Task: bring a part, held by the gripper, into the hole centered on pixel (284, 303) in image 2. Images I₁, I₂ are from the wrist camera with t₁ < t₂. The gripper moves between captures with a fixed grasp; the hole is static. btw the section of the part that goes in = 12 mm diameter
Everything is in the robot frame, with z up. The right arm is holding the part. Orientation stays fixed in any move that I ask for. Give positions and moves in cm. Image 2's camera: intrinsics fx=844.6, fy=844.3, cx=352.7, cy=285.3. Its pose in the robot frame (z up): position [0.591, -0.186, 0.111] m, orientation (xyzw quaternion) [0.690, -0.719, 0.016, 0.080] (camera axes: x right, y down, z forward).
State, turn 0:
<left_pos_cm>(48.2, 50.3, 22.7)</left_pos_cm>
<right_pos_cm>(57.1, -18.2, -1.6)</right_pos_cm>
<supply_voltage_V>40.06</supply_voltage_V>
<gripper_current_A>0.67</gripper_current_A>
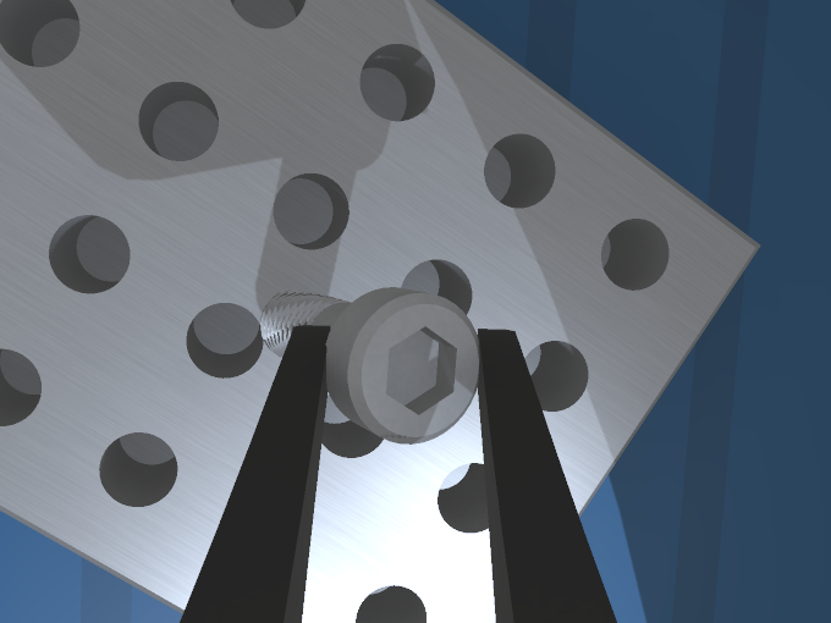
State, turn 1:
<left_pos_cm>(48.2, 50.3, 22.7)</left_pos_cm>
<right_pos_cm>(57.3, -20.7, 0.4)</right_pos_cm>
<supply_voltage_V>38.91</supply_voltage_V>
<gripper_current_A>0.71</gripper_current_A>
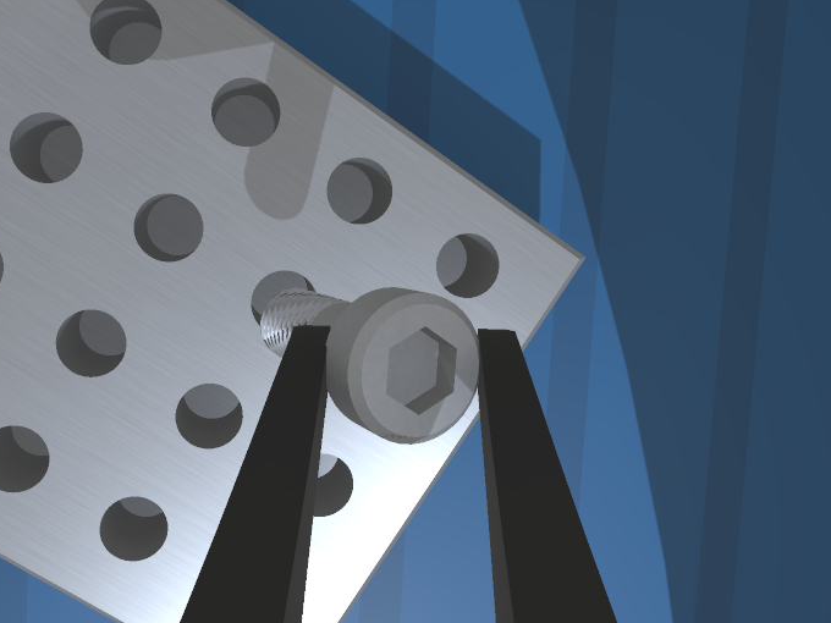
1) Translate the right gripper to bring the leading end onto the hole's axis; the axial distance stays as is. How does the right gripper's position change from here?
(0.1, 0.0, 0.0)
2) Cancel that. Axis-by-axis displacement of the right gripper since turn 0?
(0.2, -2.5, 2.0)
